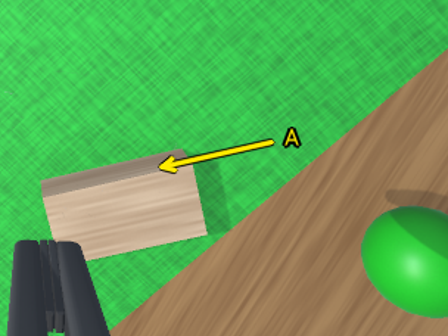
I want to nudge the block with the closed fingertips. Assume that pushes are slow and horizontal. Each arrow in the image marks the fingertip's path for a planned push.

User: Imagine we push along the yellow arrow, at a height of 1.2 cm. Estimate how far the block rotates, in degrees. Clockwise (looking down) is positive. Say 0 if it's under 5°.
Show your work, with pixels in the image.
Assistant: The push goes from (271, 142) to (162, 167).
In the image, it goes mostly left.
The center of mass is at (121, 206). Projected to the push's height, it's at (122, 210).
The push's line passes above the center of mass.
Pushing left, above the center of mass, turns it counterclockwise.
Answer: -13
